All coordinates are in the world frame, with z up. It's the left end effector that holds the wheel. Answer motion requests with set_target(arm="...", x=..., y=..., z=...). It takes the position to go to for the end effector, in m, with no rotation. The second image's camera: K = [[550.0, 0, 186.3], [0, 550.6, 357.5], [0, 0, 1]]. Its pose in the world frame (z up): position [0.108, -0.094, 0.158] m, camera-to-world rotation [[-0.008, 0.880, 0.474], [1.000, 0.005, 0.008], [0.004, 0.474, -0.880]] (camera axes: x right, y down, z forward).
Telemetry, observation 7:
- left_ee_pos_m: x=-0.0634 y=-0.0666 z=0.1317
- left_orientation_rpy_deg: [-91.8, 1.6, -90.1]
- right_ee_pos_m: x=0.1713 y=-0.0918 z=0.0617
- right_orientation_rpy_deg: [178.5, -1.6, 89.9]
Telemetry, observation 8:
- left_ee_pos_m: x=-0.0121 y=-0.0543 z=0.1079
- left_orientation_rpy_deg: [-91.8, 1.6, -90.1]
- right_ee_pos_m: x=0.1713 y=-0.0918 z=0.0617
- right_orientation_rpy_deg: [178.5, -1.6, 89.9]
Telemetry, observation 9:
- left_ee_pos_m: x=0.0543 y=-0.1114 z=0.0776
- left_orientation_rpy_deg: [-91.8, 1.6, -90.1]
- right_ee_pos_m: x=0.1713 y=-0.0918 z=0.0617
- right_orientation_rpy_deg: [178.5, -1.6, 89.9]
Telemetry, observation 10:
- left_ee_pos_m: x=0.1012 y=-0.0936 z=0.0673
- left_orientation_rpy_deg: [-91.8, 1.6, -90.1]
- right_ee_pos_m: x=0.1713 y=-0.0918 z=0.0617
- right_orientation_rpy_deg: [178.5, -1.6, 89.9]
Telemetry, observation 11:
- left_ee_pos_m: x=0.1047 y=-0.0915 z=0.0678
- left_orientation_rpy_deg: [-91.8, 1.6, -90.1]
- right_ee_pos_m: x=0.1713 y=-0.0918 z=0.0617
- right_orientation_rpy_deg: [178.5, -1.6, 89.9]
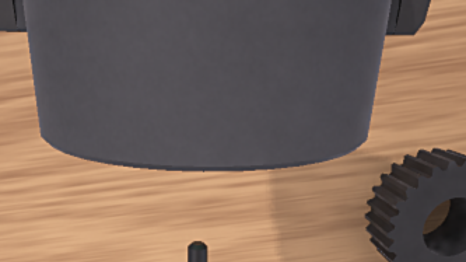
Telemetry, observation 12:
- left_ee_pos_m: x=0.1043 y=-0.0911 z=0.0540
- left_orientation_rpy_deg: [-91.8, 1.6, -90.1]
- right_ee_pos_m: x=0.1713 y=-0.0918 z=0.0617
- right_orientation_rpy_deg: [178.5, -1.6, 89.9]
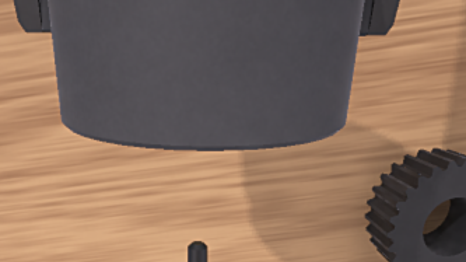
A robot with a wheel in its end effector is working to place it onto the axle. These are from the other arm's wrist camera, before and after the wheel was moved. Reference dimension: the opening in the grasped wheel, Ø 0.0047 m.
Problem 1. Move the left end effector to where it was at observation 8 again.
set_target(arm="left", x=-0.0121, y=-0.0543, z=0.1079)
